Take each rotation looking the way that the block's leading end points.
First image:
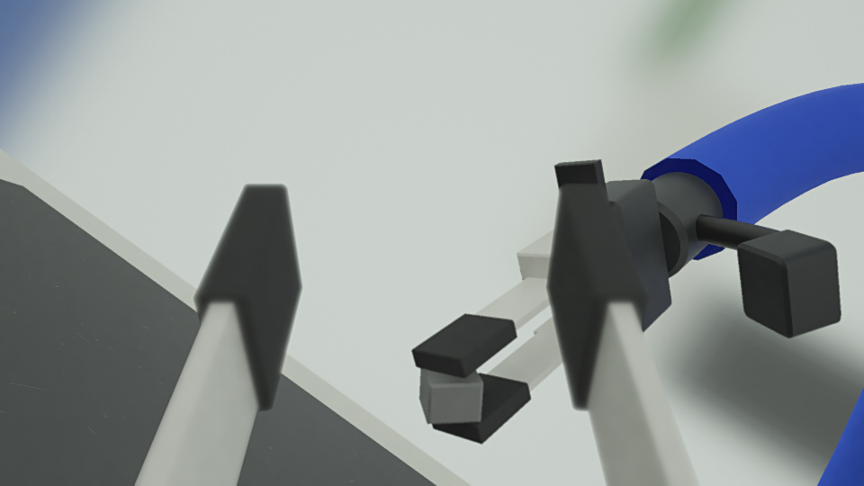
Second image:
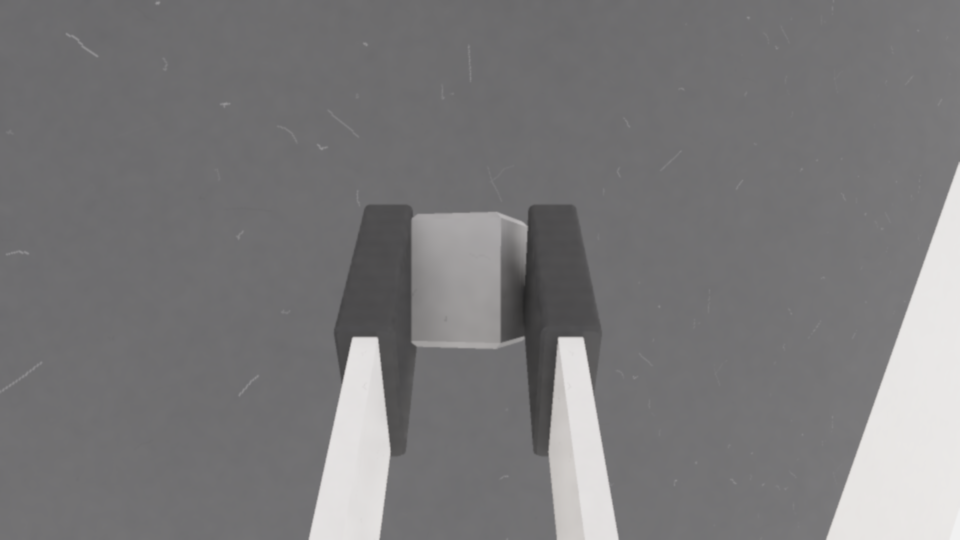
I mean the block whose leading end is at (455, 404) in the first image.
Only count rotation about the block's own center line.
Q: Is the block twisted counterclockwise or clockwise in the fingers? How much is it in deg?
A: counterclockwise, 16.7 degrees
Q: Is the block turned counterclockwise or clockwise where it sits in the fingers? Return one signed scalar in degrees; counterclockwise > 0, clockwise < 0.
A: 16.7
